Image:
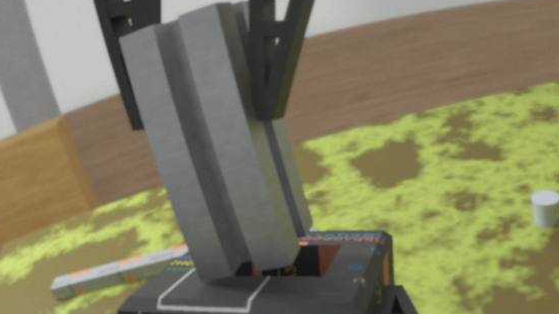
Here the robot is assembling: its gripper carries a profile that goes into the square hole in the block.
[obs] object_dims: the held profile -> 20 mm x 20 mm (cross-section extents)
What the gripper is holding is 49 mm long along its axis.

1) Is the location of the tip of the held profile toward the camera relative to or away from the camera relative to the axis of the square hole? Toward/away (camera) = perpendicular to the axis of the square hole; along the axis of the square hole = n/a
Toward
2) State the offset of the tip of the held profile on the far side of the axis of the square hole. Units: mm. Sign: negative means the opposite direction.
-3.6
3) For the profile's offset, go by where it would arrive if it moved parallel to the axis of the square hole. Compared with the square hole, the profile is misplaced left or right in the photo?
Left
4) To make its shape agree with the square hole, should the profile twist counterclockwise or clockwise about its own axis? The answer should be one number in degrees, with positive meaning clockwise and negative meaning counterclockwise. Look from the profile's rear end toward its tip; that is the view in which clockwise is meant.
1
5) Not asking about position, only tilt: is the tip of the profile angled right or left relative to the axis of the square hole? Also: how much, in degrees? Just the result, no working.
Right, 12 deg
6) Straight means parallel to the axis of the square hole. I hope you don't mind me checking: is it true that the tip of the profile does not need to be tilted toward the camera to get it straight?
No
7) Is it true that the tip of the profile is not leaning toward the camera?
Yes
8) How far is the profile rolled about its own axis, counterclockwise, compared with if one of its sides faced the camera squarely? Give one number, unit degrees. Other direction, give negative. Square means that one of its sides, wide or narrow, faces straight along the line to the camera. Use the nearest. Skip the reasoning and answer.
-25
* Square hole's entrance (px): (287, 259)
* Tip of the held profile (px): (259, 250)
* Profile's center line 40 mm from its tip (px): (200, 62)
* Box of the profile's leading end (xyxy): [200, 222, 313, 281]
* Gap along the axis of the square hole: 3.7 mm
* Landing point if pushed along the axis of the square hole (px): (261, 267)
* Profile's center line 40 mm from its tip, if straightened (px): (245, 53)
